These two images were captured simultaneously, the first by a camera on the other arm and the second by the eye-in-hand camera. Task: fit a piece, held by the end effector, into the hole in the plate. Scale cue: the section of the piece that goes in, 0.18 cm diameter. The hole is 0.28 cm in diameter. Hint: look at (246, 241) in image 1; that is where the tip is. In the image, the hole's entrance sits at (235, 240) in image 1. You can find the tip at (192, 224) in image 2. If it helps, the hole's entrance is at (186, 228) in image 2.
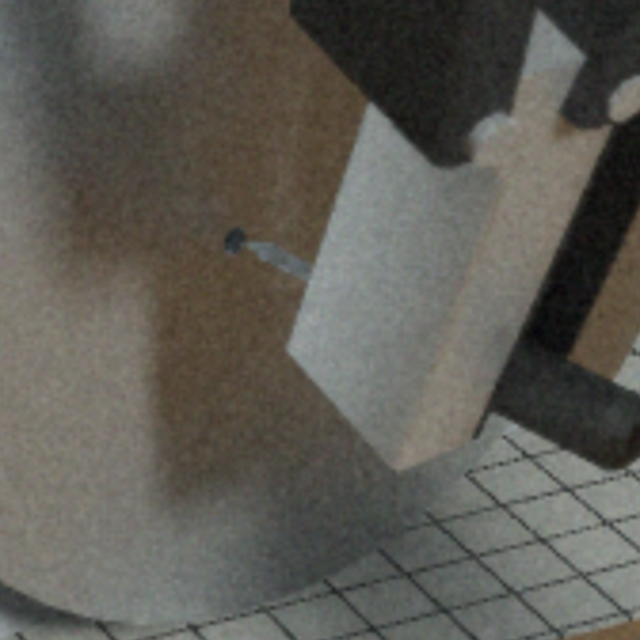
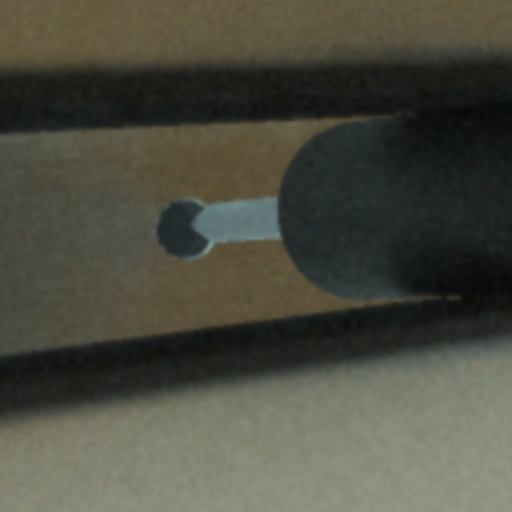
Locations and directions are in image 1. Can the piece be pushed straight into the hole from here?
Yes. It's lined up and straight, so slide it straight in.
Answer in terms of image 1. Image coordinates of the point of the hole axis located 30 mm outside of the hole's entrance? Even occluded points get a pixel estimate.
(435, 344)
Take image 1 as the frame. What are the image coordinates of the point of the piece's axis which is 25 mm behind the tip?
(412, 325)
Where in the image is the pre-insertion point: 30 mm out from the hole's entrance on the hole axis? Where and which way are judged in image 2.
(506, 200)
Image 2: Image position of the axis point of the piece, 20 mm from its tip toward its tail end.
(392, 207)
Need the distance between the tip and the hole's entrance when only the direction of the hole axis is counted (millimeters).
1.6
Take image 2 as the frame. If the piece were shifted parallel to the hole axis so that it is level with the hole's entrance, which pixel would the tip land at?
(178, 226)
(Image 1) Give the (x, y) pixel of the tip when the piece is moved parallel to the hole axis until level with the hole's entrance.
(236, 236)
